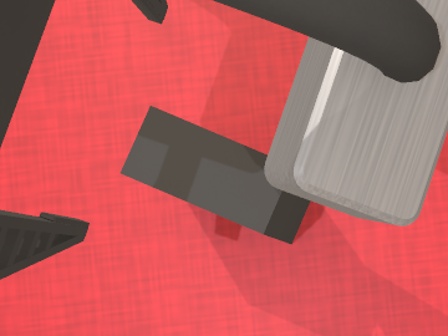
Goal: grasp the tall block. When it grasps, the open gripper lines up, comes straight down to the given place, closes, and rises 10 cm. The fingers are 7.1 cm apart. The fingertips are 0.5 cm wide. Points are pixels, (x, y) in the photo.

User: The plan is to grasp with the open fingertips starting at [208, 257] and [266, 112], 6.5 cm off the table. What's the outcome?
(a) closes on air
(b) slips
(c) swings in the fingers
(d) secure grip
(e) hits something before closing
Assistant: d
